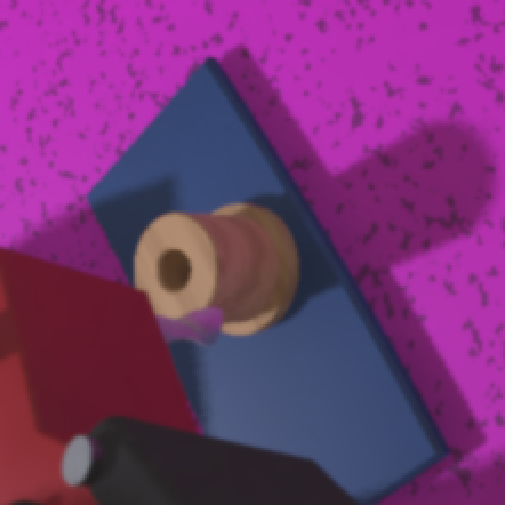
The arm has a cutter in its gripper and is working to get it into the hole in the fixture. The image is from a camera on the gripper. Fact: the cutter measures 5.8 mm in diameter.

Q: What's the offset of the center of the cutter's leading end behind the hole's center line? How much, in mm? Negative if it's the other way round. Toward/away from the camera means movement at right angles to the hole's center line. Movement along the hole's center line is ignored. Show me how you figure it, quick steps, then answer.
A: Leading end at (215, 326), hole at (173, 269)
Gap along the axis ≈ 3.1 mm
Pushed straight in, it lands at (227, 325)
Its miss has a component of 52.9 px toward the viewer
Scale that way ≈ 4.78 px/mm
Offset = 52.9 / 4.78 = 11.1 mm
Final answer: -11.1
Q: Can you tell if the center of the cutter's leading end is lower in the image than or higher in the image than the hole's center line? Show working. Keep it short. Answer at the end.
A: Leading end at (215, 326), hole at (173, 269)
Gap along the axis ≈ 3.1 mm
Pushed straight in, it lands at (227, 325)
Its miss has a component of 57.2 px toward the bottom of the picture
Scale that way ≈ 6.32 px/mm
Offset = 57.2 / 6.32 = 9.1 mm
Final answer: Lower
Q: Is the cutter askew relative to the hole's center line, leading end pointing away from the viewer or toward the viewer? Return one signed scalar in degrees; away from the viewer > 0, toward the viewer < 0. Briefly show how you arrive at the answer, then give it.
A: If it were straight, the cutter would be seen about 39° from end-on
It's seen about 38° from end-on
Its rear end leans 39 - 38 = 1° toward the viewer, so its leading end points away from the viewer
Final answer: +1
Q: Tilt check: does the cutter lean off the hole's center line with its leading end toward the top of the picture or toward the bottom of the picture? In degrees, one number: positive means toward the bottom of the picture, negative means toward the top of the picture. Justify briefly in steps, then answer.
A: Leading end at (215, 326)
10 mm back along its center line: (174, 331)
If it were straight, that would be at (173, 328)
The difference has a component of 2.9 px toward the bottom of the picture
At about 6.81 px/mm, that's 2.9 / 6.81 = 0.4 mm
Its rear end leans asin(0.4 / 10) = 2° that way, so its leading end points toward the top of the picture
Final answer: -2
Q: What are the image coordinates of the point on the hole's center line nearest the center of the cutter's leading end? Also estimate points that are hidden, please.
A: (161, 270)
